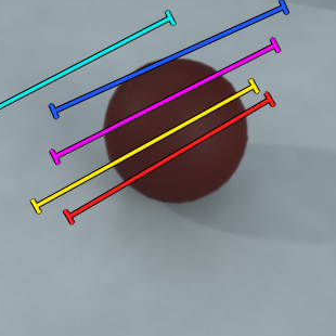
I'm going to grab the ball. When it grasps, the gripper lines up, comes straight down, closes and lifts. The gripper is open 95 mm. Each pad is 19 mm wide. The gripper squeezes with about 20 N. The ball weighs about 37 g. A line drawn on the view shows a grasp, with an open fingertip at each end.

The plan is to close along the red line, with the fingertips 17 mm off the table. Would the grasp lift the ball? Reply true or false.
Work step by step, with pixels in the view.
Open fingertips: (68, 216) and (269, 99)
Way in: clear.
The fingers overlap it by 32 mm from their tips.
Width at the pads: 48 mm
Once gripped, the pads press on it head-on.
Weight: about 37 g
Center of mass: (175, 130), 3 mm horizontally from the middle of where it's gripped
The pads can hold that.
Answer: true
